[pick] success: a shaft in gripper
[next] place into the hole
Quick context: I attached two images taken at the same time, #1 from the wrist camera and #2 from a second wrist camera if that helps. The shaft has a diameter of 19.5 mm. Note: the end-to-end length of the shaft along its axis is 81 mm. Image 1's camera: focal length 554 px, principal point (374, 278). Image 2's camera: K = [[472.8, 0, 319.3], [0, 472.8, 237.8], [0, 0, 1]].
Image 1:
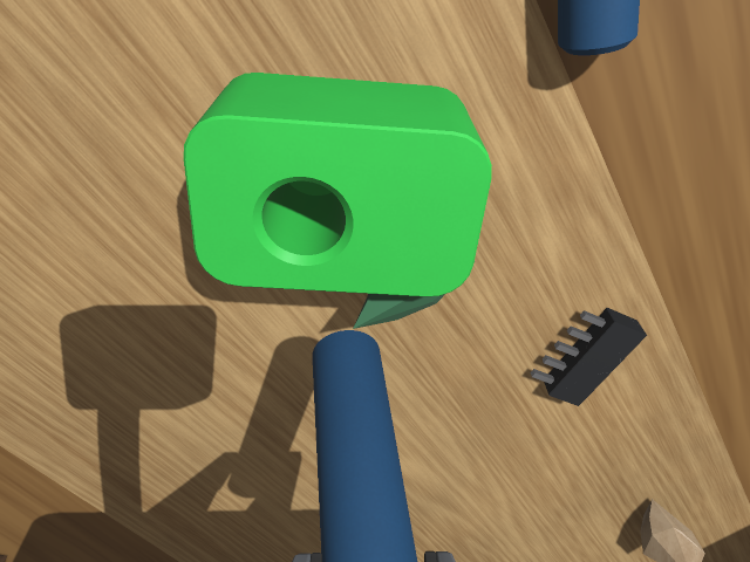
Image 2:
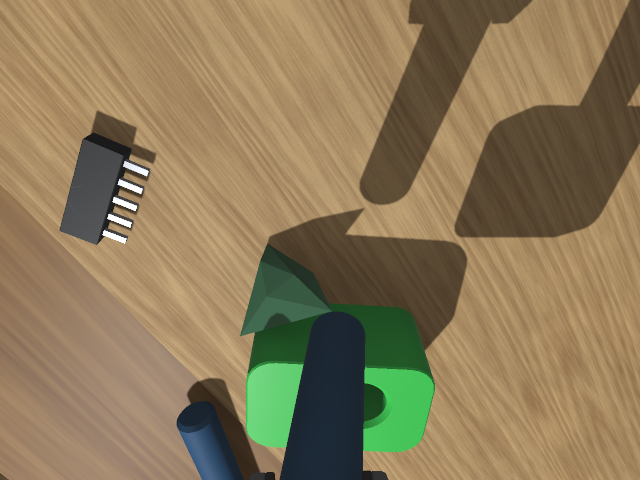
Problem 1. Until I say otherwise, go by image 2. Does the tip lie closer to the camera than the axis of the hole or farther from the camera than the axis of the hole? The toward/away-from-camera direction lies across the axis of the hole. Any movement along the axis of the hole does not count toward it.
Closer
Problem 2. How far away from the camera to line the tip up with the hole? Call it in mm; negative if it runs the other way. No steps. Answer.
+40.6
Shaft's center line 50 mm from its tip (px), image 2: (325, 440)
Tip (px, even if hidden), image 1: (345, 349)
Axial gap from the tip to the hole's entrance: 3.0 mm
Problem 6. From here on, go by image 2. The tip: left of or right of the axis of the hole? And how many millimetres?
Left, 5.7 mm
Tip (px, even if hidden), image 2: (338, 332)
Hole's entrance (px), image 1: (303, 223)
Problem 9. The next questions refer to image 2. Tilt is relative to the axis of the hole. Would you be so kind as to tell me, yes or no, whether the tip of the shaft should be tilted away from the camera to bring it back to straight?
No
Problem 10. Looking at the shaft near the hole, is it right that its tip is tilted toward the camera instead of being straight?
No
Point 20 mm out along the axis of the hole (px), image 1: (294, 265)
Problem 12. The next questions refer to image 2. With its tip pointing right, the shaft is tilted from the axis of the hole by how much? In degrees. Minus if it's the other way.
+5.8
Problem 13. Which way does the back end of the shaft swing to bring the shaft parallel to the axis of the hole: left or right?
Right
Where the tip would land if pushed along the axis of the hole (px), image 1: (345, 343)
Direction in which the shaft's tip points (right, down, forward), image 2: [0.10, -0.38, 0.92]
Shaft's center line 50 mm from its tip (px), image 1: (364, 512)
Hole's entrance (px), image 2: (360, 406)
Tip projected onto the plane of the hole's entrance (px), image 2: (337, 326)
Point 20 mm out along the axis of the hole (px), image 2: (365, 449)
